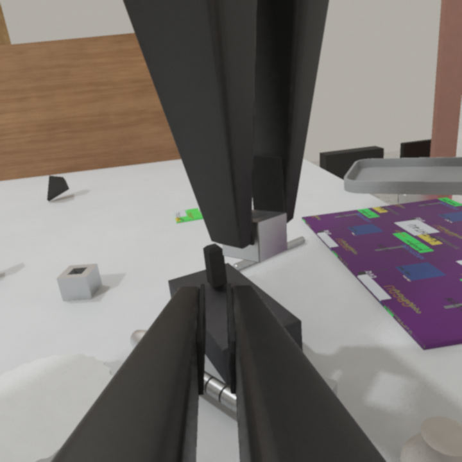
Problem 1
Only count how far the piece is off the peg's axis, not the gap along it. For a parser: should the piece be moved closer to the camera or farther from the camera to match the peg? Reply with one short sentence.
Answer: It should be moved farther from the camera.
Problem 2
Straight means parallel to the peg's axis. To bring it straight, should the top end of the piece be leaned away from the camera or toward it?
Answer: Lean it 6 degrees toward the camera.
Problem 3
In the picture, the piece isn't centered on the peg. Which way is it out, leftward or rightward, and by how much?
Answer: Rightward, 17.9 mm
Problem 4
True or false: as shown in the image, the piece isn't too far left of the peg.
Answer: True
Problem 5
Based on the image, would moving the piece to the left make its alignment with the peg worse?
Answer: No
